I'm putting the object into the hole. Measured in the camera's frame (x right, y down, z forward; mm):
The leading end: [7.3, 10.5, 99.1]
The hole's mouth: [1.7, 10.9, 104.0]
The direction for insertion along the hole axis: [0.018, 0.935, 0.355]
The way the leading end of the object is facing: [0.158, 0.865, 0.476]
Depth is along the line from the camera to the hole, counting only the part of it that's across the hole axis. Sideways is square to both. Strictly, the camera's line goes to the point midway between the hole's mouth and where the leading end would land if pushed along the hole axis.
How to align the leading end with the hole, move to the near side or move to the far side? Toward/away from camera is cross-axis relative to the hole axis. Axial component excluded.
Far side

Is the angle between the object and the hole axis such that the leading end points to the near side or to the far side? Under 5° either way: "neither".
Far side

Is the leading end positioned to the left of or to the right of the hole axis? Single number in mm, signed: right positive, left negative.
6

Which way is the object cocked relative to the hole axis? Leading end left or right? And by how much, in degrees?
8° right
